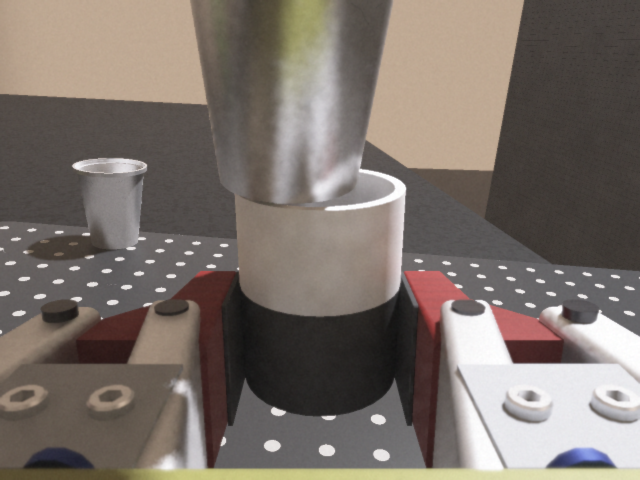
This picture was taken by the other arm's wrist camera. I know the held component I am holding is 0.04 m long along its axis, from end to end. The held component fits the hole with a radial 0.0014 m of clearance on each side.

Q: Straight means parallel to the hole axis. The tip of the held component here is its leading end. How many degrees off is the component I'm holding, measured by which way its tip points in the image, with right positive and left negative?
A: -2.3°

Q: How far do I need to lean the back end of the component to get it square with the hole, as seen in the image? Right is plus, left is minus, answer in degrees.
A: -2.3°

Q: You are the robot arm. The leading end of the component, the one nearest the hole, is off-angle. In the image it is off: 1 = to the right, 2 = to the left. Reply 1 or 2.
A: 2

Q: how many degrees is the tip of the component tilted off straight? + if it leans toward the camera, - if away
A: -6.3°

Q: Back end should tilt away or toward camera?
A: away

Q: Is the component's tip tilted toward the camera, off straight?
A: No.

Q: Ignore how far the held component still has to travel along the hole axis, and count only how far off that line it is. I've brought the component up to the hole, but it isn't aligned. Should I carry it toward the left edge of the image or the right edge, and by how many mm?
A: The right edge, 5 mm
